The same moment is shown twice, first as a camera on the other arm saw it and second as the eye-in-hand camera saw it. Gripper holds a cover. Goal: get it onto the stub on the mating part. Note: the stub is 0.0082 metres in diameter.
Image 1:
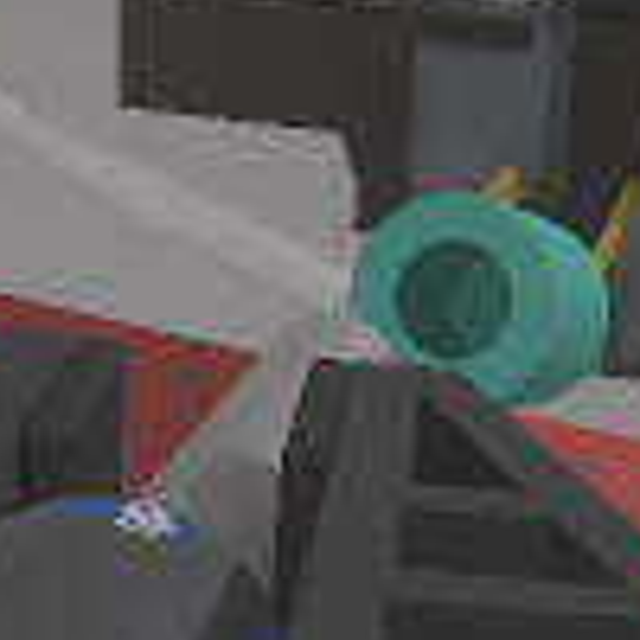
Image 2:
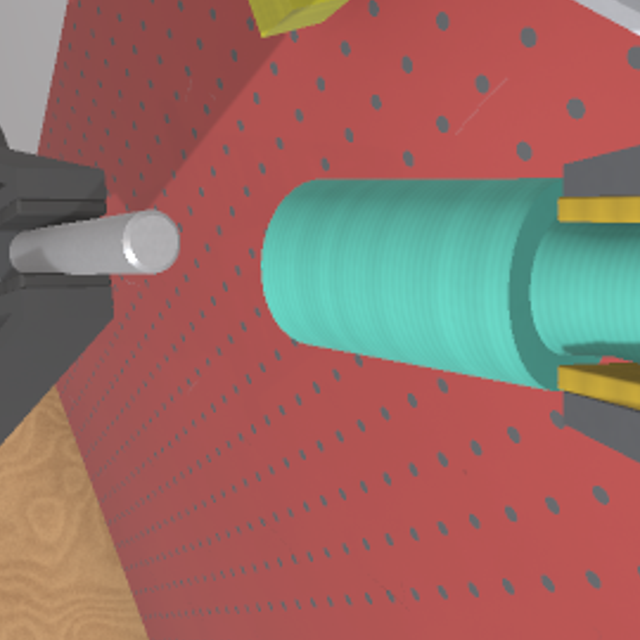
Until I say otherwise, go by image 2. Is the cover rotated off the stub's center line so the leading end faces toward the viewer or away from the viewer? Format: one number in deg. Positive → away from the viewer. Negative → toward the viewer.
-14
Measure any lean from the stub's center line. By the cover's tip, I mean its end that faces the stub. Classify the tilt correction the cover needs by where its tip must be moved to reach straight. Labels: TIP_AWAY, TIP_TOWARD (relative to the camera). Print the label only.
TIP_AWAY
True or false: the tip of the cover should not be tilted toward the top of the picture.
True
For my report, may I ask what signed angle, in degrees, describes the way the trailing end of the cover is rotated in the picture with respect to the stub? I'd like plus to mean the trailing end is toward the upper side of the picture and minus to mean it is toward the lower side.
-6°
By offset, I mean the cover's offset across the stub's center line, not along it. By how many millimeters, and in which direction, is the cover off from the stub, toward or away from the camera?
2 mm away from the camera
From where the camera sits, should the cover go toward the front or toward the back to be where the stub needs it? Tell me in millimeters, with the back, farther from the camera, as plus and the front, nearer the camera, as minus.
-2 mm
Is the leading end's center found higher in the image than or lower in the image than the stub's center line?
lower
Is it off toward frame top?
No
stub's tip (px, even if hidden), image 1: (333, 373)
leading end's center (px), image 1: (453, 299)
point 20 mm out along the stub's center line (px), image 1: (386, 302)
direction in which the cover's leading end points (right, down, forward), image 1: [-0.24, -0.14, -0.96]
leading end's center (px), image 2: (317, 261)
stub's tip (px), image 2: (154, 241)
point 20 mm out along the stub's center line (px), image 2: (234, 234)
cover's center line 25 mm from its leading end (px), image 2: (592, 287)
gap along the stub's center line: 32 mm
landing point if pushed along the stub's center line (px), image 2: (169, 266)
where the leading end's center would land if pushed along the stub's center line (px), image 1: (382, 411)
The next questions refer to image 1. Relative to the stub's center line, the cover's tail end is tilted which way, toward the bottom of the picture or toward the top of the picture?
down
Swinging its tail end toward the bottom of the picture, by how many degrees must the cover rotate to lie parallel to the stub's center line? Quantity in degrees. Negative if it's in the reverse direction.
-15
